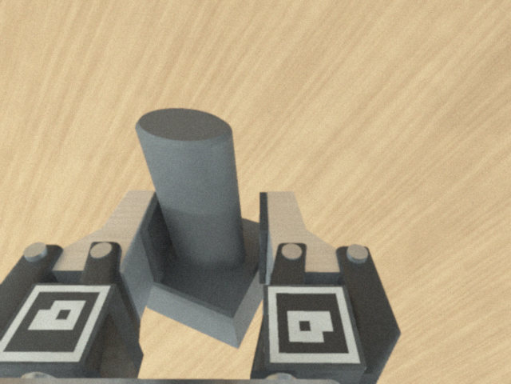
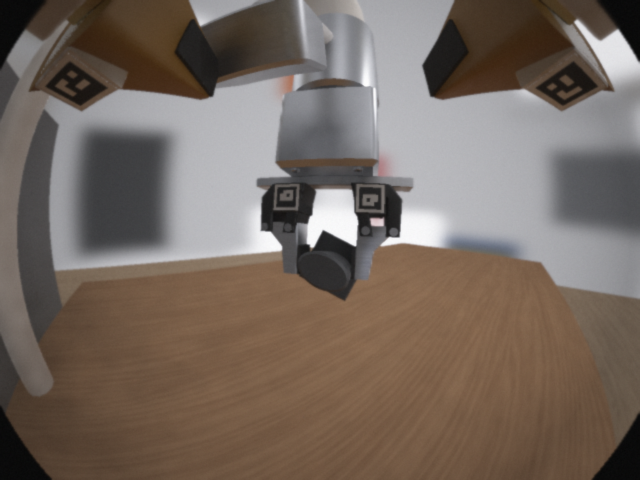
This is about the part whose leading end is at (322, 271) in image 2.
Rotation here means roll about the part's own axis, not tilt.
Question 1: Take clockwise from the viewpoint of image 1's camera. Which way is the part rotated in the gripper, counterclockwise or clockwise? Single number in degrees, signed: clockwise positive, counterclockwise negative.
+24
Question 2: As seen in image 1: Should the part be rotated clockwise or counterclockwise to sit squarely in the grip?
Counterclockwise
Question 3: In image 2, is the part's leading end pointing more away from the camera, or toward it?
Toward
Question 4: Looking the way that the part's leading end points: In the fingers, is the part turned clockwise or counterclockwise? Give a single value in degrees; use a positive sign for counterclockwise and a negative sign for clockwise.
+24
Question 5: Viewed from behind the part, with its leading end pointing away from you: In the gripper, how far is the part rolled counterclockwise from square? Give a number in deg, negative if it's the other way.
+24
